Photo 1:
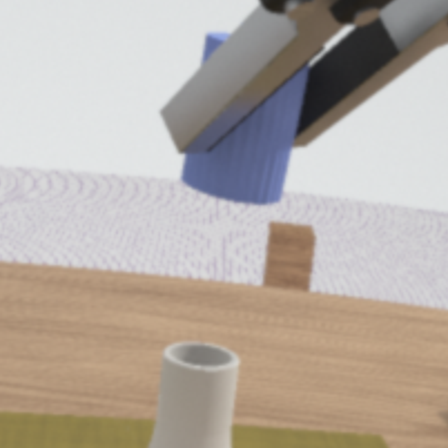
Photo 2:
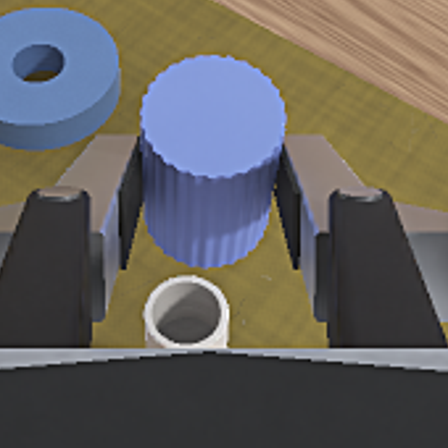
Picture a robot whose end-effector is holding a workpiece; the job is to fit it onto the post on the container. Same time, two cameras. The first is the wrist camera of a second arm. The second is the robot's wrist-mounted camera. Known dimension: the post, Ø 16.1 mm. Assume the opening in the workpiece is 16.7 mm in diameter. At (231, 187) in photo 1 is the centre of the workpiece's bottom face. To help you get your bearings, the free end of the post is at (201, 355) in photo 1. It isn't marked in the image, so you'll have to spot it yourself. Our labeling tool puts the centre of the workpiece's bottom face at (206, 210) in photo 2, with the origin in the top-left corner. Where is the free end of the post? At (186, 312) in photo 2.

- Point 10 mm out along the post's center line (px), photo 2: (186, 285)
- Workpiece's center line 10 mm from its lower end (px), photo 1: (240, 140)
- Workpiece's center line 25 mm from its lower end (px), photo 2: (212, 131)
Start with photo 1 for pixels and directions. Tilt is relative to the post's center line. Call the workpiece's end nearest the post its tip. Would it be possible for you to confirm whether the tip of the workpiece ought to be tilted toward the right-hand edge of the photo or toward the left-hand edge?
It ought to be tilted toward the right-hand edge.
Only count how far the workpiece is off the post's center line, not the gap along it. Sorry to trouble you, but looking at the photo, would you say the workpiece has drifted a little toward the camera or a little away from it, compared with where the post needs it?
away
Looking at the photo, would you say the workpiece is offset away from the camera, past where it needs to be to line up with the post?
Yes
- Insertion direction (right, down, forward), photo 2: [-0.02, 0.68, 0.74]
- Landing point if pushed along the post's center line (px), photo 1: (214, 353)
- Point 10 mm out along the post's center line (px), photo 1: (205, 309)
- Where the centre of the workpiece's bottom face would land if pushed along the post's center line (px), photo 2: (203, 315)
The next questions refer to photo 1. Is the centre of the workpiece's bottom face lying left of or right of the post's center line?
Right
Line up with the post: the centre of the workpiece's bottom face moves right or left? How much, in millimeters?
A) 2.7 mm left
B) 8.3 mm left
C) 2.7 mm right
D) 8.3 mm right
A
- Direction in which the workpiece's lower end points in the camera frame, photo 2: [-0.04, 0.58, 0.81]
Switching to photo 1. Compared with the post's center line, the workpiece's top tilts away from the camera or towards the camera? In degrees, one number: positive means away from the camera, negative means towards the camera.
-4.2
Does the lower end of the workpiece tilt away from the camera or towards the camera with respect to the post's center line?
Away
